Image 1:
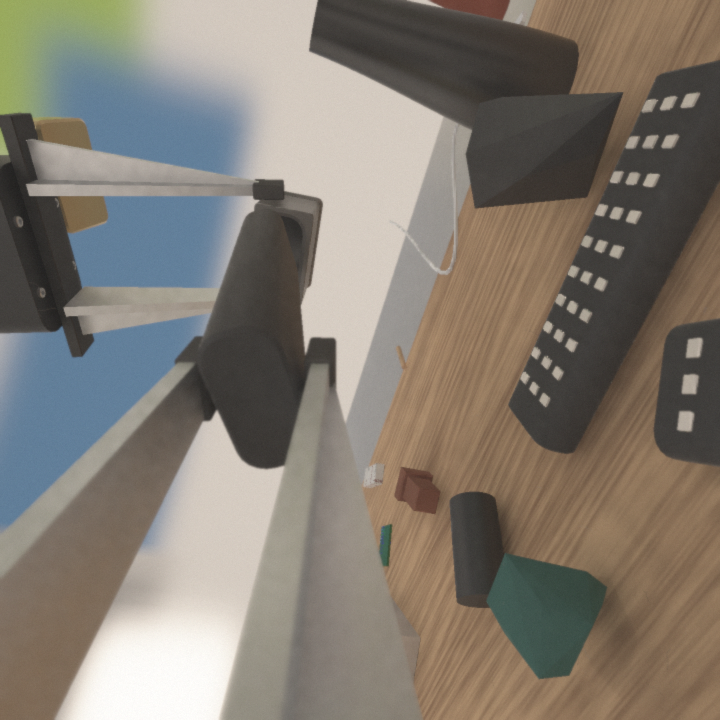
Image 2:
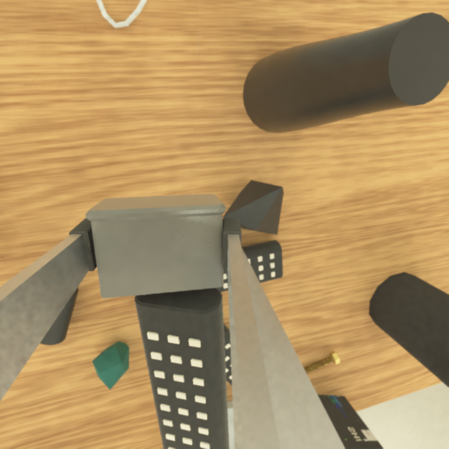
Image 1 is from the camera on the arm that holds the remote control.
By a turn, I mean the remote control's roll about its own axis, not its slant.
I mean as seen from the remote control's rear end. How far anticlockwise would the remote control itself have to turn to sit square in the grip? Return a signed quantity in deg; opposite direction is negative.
-13
